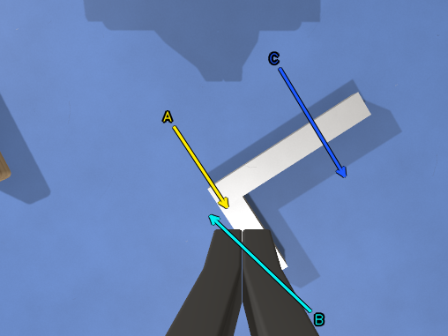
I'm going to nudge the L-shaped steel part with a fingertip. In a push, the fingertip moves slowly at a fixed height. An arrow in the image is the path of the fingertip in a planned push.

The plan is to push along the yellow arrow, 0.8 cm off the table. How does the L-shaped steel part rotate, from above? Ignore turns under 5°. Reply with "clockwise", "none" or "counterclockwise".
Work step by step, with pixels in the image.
The push goes from [174, 127] to [226, 206].
In the image, it goes mostly down.
The center of mass is at [275, 180].
The push's line passes left of the center of mass.
Pushing down, left of the center of mass, turns it counterclockwise.
Answer: counterclockwise
